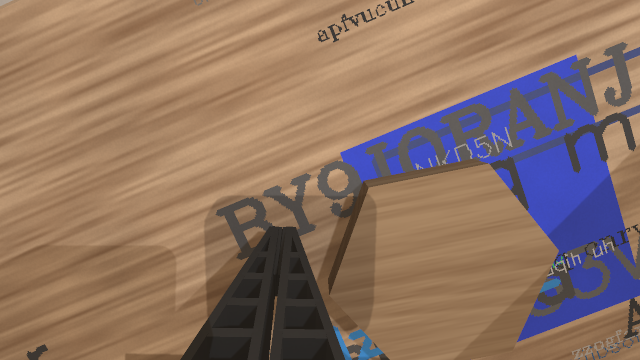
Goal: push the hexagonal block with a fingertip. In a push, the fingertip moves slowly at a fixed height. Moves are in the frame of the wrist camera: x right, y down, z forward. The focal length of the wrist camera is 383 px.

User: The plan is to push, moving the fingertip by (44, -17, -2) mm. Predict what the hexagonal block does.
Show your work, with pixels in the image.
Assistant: The push goes from (282, 237) to (400, 192).
In the image, it goes mostly right.
The center of mass is at (437, 265).
The push's line passes above the center of mass.
Pushing right, above the center of mass, turns it clockwise.
Answer: It slides, and turns clockwise by about 25° (seen from above).

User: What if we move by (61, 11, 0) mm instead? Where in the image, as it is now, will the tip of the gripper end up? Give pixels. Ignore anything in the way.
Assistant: (444, 267)

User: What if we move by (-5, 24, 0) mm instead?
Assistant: (268, 301)
